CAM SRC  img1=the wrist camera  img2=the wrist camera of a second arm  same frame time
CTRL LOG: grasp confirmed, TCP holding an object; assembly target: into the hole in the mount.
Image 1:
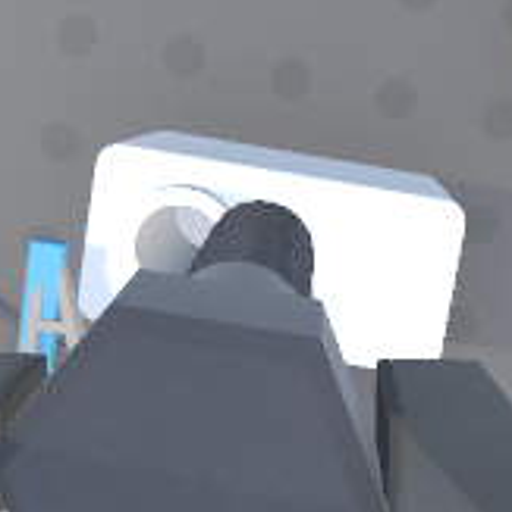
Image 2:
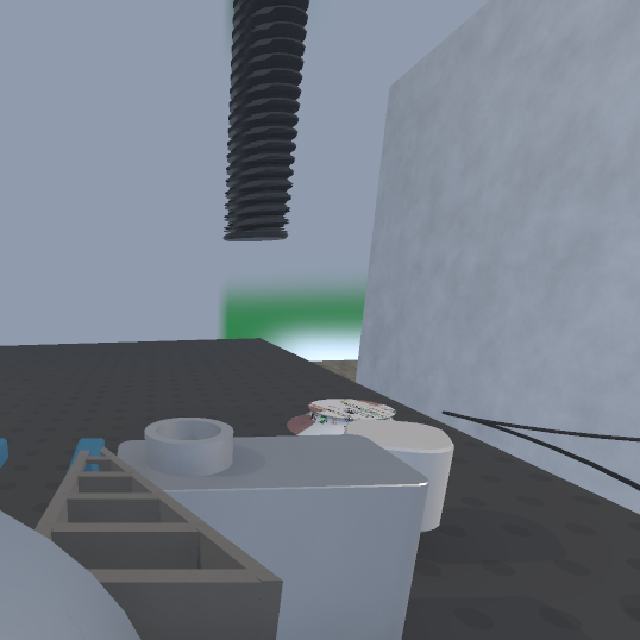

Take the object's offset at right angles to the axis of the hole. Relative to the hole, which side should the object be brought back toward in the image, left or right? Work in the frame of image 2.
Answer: Left
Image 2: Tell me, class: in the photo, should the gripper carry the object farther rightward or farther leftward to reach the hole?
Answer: It should carry it farther leftward.
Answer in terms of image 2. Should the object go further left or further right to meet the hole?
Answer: left
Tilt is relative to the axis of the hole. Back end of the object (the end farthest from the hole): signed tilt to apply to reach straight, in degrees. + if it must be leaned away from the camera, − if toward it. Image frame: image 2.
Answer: 1.7°
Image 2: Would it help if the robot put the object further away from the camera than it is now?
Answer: No
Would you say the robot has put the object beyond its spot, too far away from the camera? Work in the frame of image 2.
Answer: Yes
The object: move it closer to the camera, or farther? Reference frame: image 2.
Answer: Closer
